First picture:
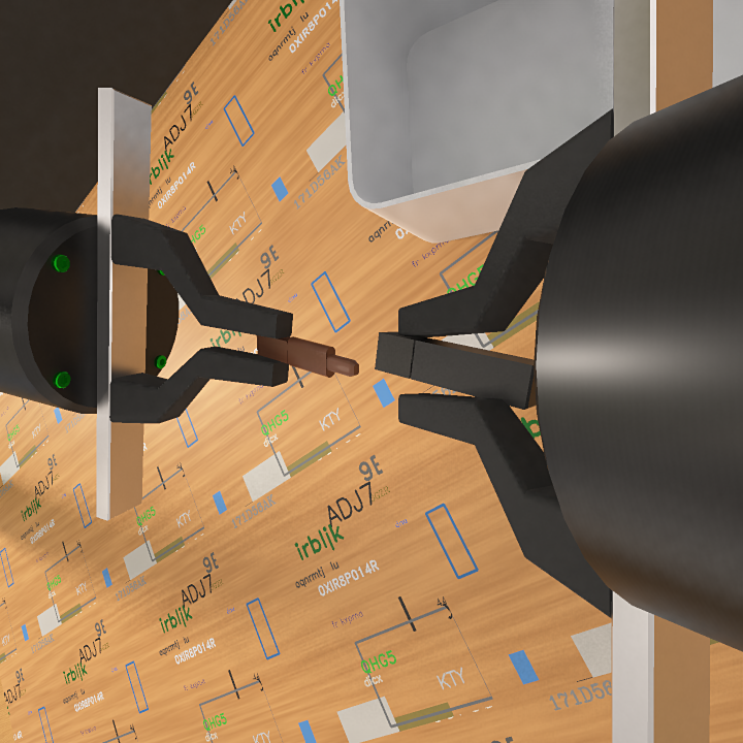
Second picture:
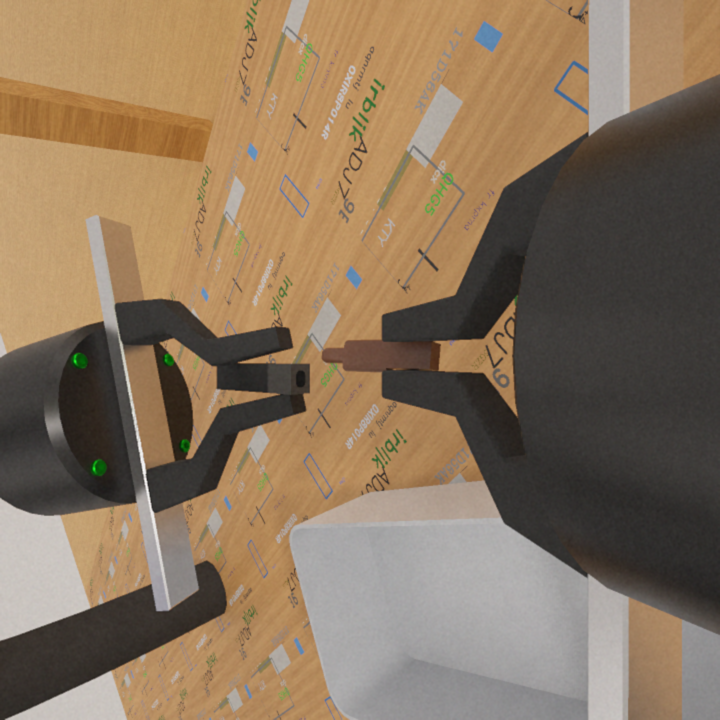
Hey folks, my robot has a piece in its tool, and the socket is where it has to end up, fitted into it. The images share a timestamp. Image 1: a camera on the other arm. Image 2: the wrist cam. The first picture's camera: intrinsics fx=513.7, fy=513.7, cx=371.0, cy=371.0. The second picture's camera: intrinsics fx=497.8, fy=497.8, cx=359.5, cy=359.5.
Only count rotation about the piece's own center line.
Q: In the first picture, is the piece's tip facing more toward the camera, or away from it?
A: Toward
